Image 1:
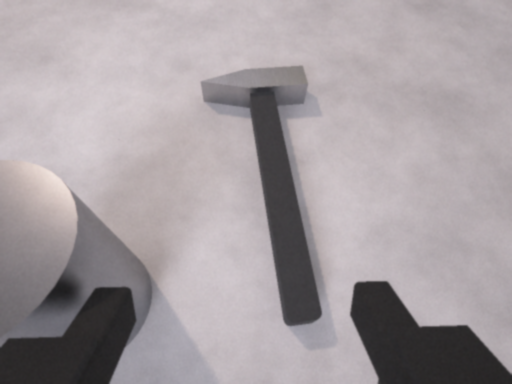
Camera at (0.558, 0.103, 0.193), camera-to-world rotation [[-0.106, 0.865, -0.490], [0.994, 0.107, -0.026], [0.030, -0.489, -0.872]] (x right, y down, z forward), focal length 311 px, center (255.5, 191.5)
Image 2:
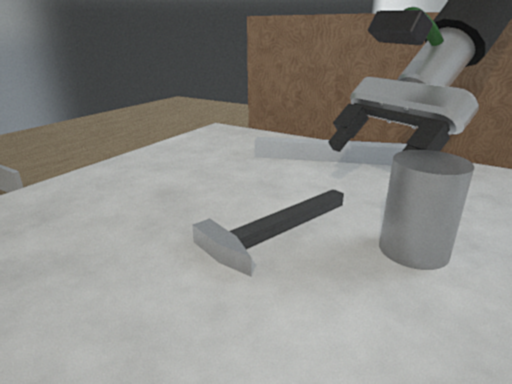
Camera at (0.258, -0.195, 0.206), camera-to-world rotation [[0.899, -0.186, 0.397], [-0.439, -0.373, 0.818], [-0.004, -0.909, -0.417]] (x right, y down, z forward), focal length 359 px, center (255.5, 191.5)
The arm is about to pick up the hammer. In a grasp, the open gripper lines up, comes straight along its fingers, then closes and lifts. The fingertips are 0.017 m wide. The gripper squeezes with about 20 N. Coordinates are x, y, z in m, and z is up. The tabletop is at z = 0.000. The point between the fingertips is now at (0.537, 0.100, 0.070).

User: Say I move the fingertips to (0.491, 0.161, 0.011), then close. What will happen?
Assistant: A finger hits the hammer on the way in.

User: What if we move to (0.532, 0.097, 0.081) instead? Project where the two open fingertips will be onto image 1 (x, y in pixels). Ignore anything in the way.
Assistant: (122, 282) and (351, 277)

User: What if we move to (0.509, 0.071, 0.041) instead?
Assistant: (112, 247) and (274, 245)
